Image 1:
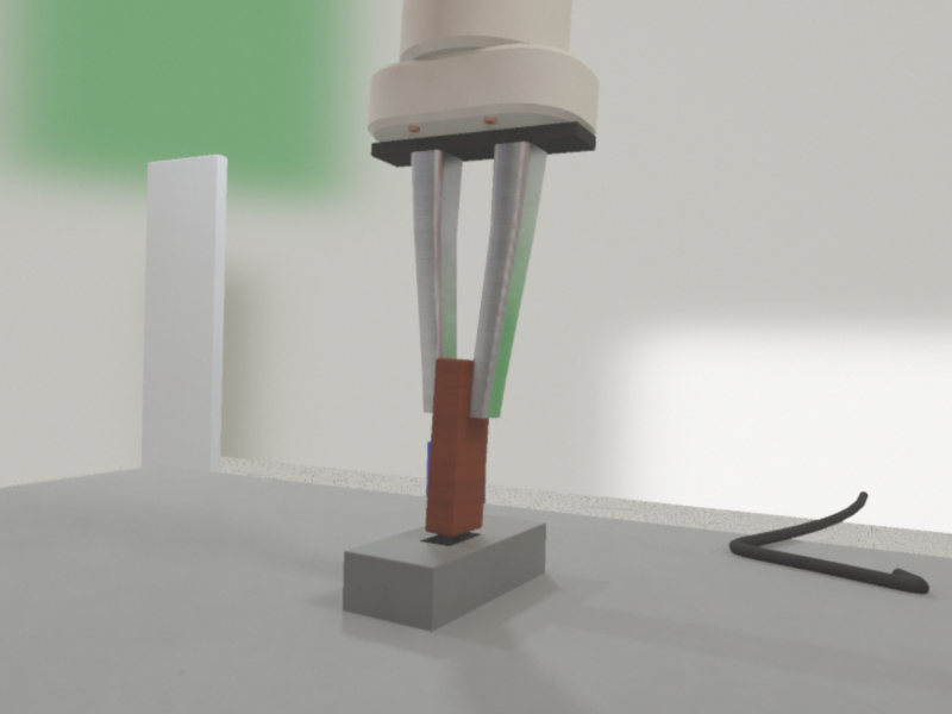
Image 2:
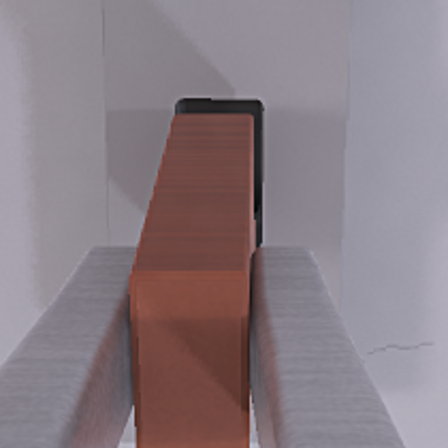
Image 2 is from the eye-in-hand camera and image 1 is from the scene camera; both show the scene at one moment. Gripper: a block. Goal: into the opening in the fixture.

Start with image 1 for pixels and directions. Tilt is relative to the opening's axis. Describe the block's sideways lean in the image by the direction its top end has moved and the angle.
Right, 2°
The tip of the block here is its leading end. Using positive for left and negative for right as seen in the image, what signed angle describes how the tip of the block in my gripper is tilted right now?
2°
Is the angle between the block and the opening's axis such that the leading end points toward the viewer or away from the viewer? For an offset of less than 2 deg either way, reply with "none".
none
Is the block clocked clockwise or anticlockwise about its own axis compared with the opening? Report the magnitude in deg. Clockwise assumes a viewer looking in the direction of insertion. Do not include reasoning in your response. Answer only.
1 deg anticlockwise
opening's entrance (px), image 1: (451, 537)
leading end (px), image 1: (454, 530)
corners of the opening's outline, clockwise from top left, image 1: (418, 541), (453, 529), (482, 534), (449, 546)
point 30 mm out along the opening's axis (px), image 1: (453, 462)
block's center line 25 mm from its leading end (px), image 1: (458, 467)
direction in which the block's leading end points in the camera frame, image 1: [-0.06, 1.00, -0.02]
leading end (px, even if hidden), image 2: (214, 185)
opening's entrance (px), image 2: (219, 175)
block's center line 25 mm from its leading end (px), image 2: (207, 239)
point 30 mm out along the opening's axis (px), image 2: (216, 231)
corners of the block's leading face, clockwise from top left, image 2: (178, 118), (248, 118), (249, 250), (181, 250)
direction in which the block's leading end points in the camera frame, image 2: [0.00, -0.34, 0.94]
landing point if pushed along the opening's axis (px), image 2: (214, 180)
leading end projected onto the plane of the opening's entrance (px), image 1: (454, 537)
